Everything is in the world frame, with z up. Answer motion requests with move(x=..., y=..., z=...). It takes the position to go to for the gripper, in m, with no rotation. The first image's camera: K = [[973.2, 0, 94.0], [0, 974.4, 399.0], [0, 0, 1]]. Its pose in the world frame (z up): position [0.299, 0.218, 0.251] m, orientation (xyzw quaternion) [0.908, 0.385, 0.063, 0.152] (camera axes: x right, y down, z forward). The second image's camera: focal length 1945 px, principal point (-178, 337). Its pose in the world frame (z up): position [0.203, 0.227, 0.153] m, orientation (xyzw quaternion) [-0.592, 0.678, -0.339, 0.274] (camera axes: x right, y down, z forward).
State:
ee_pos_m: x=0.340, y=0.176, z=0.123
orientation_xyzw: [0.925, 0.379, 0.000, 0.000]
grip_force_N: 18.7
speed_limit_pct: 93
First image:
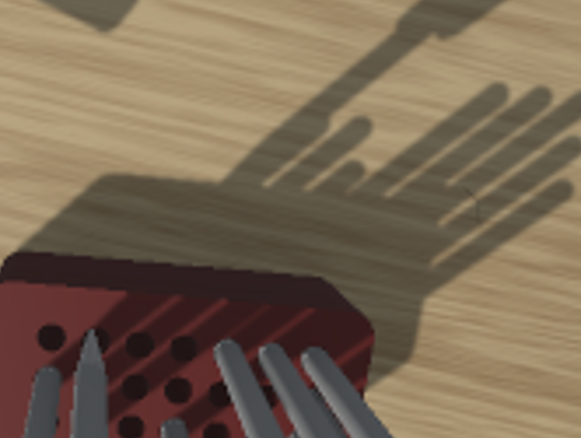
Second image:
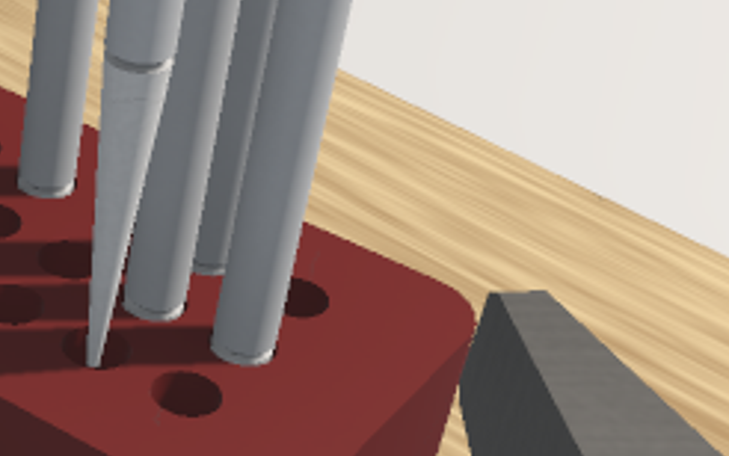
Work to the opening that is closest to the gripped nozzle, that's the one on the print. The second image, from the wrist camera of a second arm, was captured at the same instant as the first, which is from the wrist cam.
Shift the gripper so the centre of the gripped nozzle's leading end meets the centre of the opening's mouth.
move(x=0.342, y=0.175, z=0.123)
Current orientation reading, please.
[0.925, 0.379, 0.000, 0.000]
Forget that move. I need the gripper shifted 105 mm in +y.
move(x=0.340, y=0.281, z=0.123)
